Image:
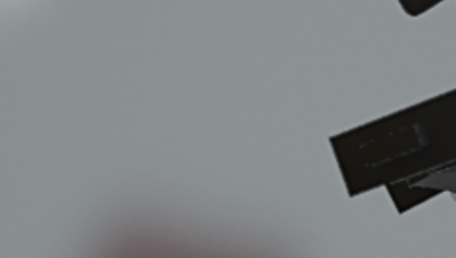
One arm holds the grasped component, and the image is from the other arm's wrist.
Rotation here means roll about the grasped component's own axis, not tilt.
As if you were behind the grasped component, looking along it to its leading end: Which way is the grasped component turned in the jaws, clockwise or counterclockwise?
counterclockwise
